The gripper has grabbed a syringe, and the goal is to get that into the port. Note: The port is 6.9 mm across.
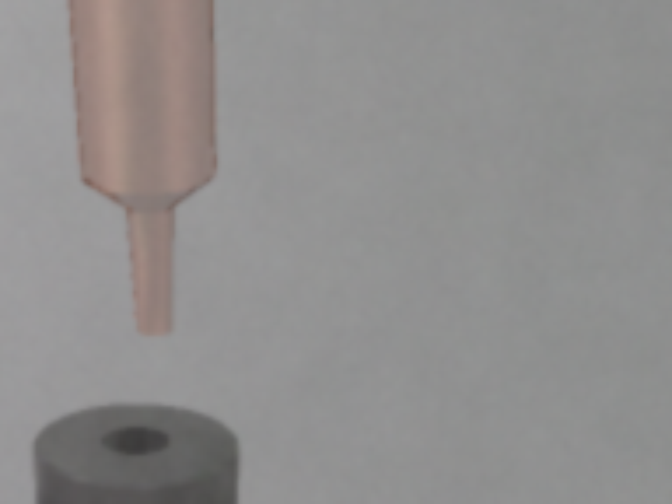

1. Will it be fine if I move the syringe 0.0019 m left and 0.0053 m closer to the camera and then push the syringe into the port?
No. Swing the syringe's tail end 2° right and 3° farther from the camera, pivoting on its tip. Then make that move, and guide it straight in.
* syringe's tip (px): [155, 329]
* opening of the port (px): [136, 440]
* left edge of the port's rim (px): [101, 440]
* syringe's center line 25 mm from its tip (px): [143, 64]
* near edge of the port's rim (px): [136, 454]
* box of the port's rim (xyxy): [101, 427, 171, 454]
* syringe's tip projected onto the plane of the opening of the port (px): [155, 420]
